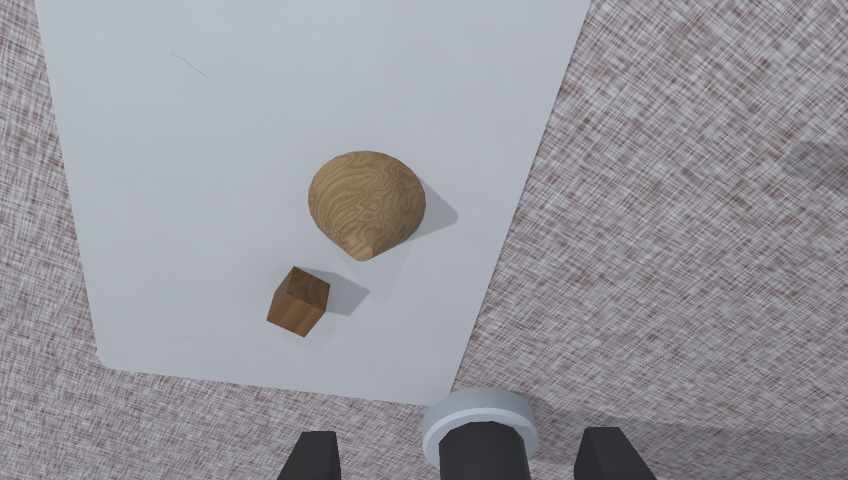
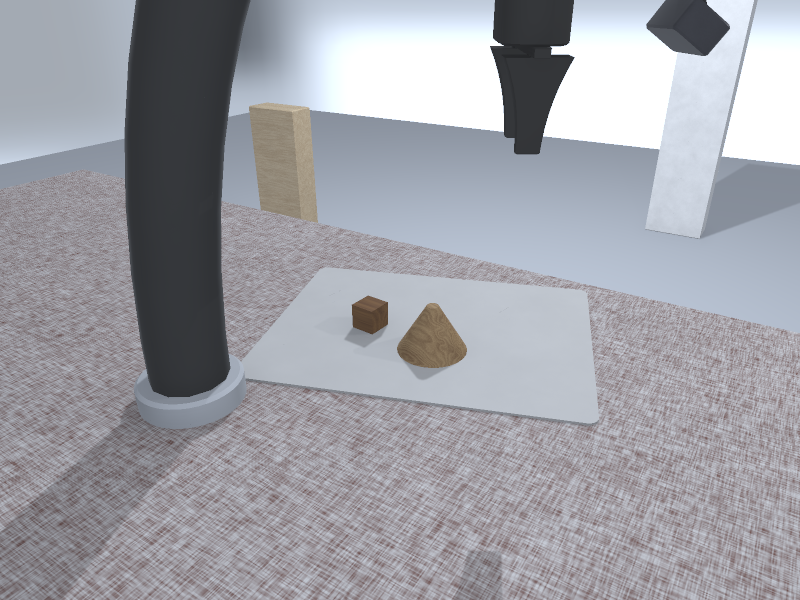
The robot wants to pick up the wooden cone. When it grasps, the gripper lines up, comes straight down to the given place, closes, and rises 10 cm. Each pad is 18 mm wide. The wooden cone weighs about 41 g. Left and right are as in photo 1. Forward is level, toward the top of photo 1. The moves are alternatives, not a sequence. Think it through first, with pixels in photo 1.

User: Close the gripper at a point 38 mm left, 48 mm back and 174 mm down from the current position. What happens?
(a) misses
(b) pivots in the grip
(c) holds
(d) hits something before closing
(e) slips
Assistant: Open fingertips: (307, 208) and (406, 207)
Their height above the table: 30 mm
Way in: clear.
The fingers overlap it by 15 mm from their tips.
They meet a corner or a slope.
That's too steep for friction to hold.
Answer: e

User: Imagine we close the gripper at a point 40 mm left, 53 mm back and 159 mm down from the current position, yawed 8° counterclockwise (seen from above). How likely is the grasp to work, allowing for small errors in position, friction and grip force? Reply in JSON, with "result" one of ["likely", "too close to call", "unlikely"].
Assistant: Open fingertips: (302, 239) and (402, 227)
Their height above the table: 45 mm
Way in: clear.
The fingers overlap it by 2 mm from their tips.
They meet a corner or a slope.
That's too steep for friction to hold.
Answer: {"result": "unlikely"}

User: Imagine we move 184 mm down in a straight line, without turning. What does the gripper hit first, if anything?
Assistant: Path of the gripper's tip: (459, 450) to (430, 112)
Height above the table: 204 mm to 20 mm
Nothing is in the way.
Answer: Nothing
